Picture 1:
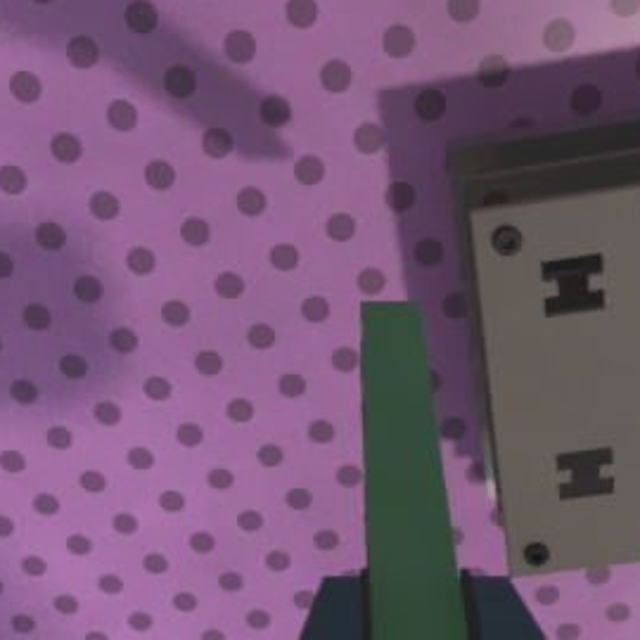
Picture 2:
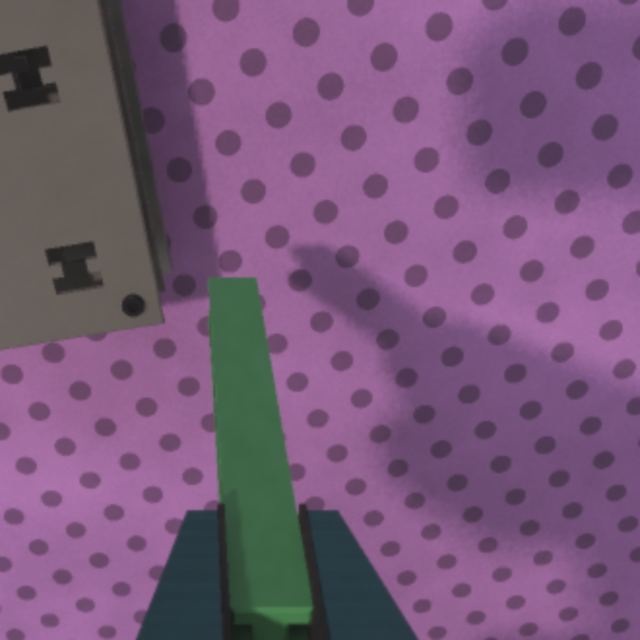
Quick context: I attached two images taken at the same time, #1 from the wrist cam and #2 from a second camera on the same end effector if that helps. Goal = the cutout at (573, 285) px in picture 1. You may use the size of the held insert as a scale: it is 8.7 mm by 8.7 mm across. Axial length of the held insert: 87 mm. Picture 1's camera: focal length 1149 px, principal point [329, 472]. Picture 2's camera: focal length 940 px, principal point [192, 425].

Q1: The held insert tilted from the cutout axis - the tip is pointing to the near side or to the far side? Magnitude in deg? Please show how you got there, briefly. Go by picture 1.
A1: Tip at [389, 326]
50 mm back along its center line: [403, 502]
If it were straight, that would be at [400, 507]
The difference has a component of 4.5 px to the near side
At about 7.32 px/mm, that's 4.5 / 7.32 = 0.6 mm
Its tail end leans asin(0.6 / 50) = 1° that way, so its tip points to the far side
So: Far side, 1°
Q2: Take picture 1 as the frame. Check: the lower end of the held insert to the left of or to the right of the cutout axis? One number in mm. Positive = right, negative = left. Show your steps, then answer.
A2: Tip at [389, 326], cutout at [573, 285]
Gap along the axis ≈ 16.0 mm
Pushed straight in, it lands at [386, 286]
Its miss has a component of 181.8 px left
Scale that way ≈ 6.18 px/mm
Offset = 181.8 / 6.18 = 29.4 mm
So: -29.4
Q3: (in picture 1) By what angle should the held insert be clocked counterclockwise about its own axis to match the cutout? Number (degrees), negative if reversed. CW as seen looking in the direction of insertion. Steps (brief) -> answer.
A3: Across its tip, its midline runs from [363, 326] to [414, 327]
Matched to the cutout, that would run from [363, 330] to [414, 323]
So it's rolled about 10° clockwise
So: +10
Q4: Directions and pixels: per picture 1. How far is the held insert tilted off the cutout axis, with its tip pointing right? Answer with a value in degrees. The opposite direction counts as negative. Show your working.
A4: Tip at [389, 326]
50 mm back along its center line: [403, 502]
If it were straight, that would be at [400, 507]
The difference has a component of 4.3 px right
At about 8.64 px/mm, that's 4.3 / 8.64 = 0.5 mm
Its tail end leans asin(0.5 / 50) = 1° that way, so its tip points left
So: -1
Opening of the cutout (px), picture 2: [74, 268]
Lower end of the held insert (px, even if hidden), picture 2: [232, 298]
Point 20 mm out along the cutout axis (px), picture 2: [64, 310]
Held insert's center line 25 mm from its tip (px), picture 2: [239, 362]
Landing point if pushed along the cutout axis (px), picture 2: [227, 266]
